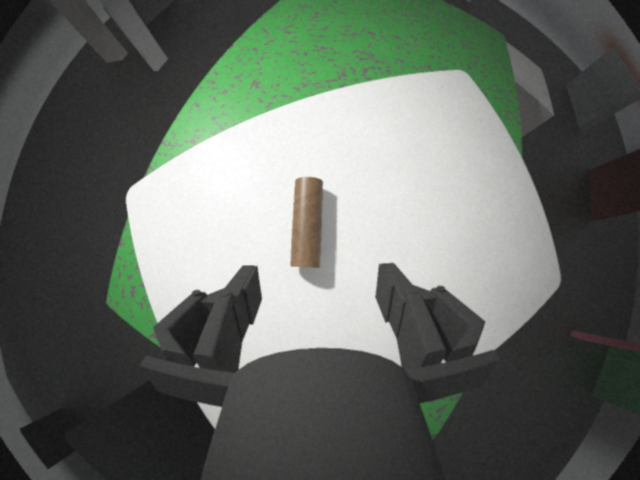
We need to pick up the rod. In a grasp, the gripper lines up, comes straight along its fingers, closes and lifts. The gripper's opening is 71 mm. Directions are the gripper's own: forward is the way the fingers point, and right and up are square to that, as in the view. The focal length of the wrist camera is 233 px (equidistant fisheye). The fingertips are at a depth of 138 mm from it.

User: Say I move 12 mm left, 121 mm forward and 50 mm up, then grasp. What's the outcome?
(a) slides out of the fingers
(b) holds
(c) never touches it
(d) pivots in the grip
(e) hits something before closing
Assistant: a

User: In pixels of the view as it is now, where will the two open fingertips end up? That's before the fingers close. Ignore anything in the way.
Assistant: (271, 182) and (339, 180)

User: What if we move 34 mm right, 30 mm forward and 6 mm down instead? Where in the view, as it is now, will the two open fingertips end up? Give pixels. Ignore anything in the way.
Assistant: (316, 269) and (409, 266)

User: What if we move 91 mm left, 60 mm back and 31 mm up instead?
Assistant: (71, 274) and (164, 286)

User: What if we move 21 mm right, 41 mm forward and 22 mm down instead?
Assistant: (300, 280) and (387, 278)

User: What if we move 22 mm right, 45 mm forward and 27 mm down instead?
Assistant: (301, 284) and (386, 281)

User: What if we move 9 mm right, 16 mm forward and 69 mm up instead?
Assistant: (271, 163) and (390, 163)

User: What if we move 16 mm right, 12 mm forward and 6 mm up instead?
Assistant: (287, 265) and (396, 262)

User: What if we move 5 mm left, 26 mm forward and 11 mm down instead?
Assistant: (263, 278) and (360, 277)

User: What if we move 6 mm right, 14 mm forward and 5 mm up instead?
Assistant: (273, 266) and (381, 264)
